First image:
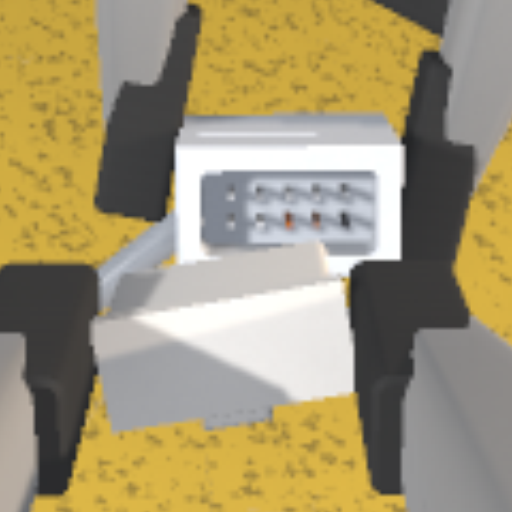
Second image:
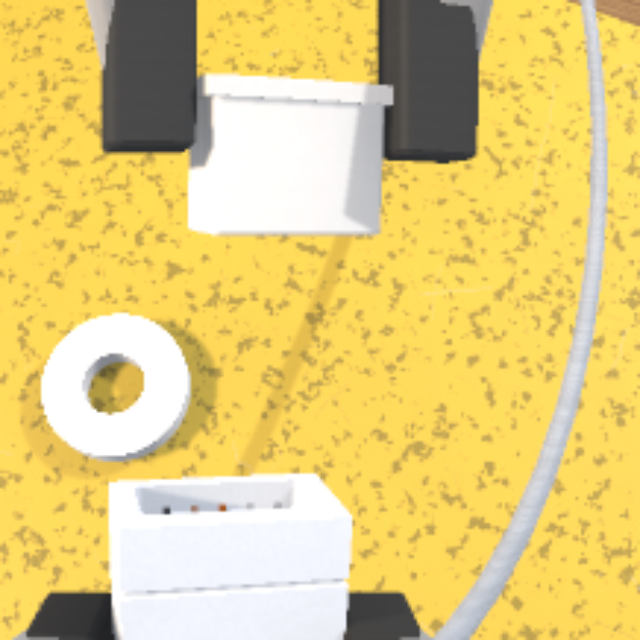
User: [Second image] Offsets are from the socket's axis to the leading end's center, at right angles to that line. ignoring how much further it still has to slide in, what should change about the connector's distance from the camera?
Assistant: make it closer
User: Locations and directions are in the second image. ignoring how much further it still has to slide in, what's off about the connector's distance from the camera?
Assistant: it's too far
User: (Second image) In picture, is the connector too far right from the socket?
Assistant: Yes
